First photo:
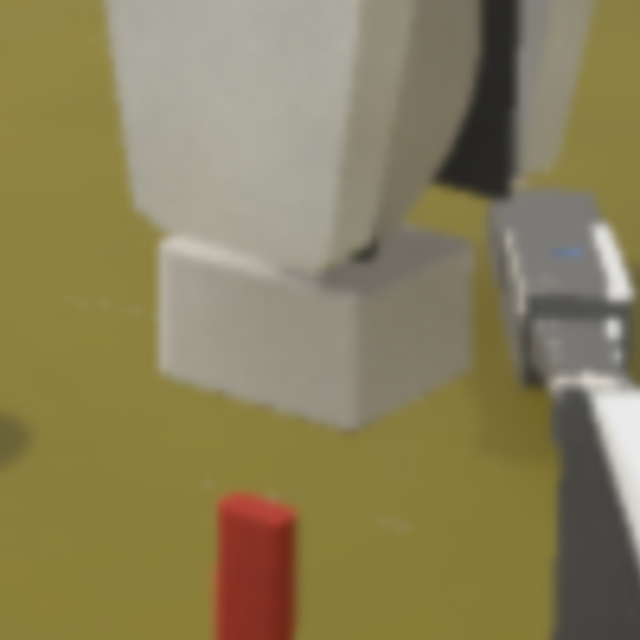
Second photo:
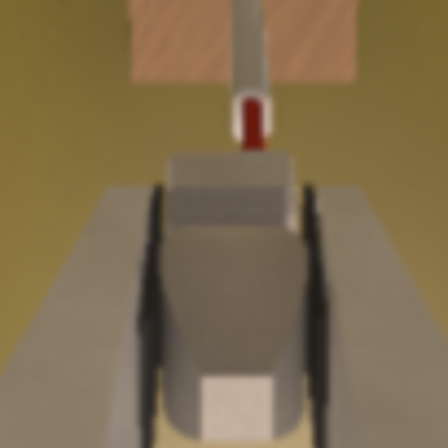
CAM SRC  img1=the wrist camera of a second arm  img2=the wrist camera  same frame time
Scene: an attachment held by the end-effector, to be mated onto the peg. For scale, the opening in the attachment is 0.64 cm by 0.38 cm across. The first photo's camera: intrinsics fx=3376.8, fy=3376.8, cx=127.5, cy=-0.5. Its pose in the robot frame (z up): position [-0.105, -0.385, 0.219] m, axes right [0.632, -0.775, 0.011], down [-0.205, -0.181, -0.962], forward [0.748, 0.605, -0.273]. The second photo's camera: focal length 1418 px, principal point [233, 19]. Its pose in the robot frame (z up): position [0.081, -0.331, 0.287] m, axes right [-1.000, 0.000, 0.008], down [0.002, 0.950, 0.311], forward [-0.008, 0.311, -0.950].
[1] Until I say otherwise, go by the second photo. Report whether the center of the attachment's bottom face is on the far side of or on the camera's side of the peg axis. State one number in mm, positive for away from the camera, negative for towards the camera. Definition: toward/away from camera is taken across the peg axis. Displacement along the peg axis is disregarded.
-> -2

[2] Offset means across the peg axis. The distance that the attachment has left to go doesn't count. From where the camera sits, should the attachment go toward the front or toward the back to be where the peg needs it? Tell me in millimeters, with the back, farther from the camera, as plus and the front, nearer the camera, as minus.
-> +2 mm

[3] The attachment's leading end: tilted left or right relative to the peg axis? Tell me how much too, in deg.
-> left, 1°

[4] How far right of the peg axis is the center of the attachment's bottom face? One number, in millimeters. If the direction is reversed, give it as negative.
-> -3

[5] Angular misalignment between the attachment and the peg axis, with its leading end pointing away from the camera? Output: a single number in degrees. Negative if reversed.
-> 0

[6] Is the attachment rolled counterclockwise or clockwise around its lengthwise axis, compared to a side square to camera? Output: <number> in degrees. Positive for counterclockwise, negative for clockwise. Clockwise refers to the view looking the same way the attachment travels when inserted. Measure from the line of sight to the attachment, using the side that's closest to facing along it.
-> -2

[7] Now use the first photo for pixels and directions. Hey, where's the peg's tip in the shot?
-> [258, 507]

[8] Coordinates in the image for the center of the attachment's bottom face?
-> [314, 372]

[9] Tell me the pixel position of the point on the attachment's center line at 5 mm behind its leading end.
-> [315, 308]

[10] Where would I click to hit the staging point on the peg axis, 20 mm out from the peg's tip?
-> [264, 249]

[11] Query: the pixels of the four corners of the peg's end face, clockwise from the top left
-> [211, 503], [239, 489], [304, 511], [277, 526]

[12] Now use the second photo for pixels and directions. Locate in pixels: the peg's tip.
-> [255, 198]

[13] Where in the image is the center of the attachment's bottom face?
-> [229, 217]

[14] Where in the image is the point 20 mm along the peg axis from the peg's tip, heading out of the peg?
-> [259, 271]

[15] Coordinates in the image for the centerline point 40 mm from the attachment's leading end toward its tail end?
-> [236, 402]

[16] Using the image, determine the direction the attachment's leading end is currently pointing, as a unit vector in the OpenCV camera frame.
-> [-0.02, -0.32, 0.95]

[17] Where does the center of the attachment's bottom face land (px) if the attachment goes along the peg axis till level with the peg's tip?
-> [229, 182]

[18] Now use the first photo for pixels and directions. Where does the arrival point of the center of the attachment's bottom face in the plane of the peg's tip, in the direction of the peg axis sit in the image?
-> [310, 500]
